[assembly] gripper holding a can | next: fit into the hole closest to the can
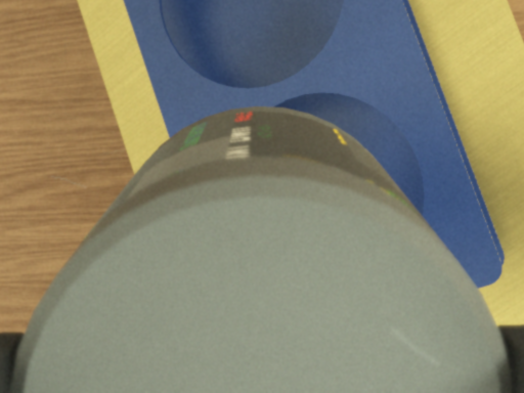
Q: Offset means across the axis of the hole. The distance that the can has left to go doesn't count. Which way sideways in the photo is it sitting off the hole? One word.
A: right
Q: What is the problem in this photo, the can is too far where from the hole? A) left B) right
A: B
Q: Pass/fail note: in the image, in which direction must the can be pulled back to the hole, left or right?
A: Left
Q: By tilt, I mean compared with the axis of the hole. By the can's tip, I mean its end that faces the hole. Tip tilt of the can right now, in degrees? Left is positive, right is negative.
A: +19°
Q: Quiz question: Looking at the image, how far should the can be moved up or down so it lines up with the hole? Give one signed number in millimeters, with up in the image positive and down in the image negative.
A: +5.8 mm
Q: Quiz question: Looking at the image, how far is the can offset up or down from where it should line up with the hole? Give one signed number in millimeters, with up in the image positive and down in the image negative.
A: -5.8 mm
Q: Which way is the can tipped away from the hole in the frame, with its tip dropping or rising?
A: rising
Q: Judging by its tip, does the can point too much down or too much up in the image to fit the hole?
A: up
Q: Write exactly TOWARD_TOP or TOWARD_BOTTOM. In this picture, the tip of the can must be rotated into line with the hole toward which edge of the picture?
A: TOWARD_BOTTOM
